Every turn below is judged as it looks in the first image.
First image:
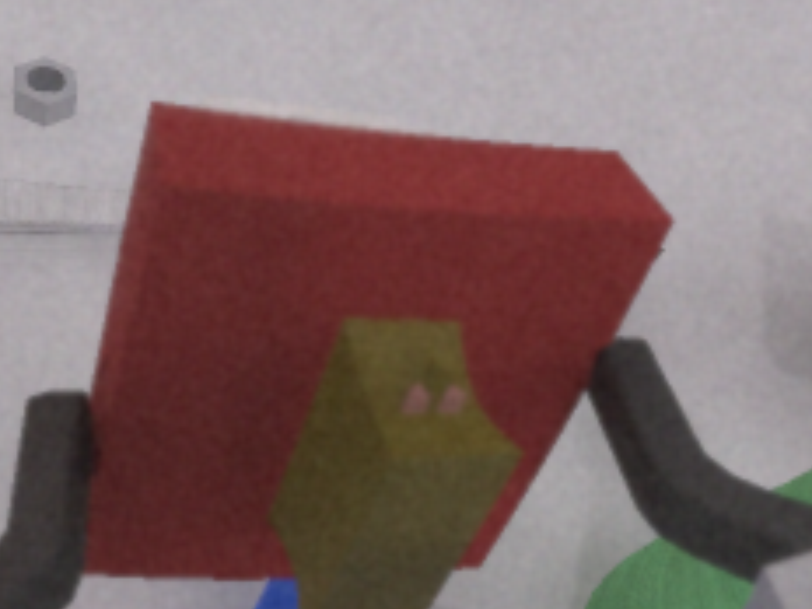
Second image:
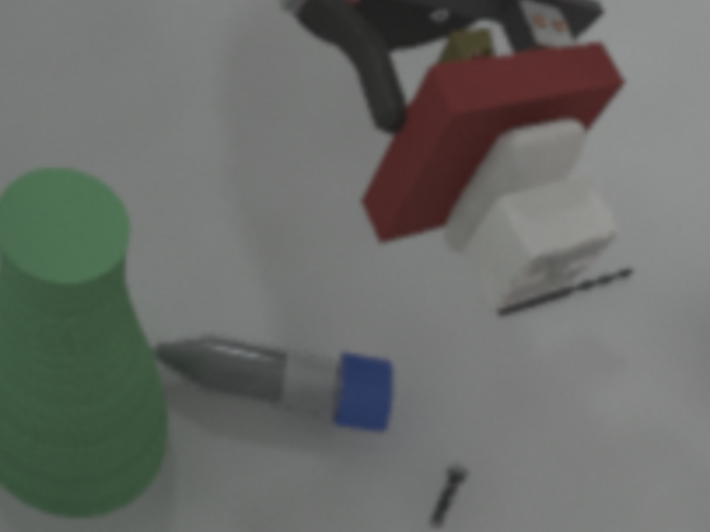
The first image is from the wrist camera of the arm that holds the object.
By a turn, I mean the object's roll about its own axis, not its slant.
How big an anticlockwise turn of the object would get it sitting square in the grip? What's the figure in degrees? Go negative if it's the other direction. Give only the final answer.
17
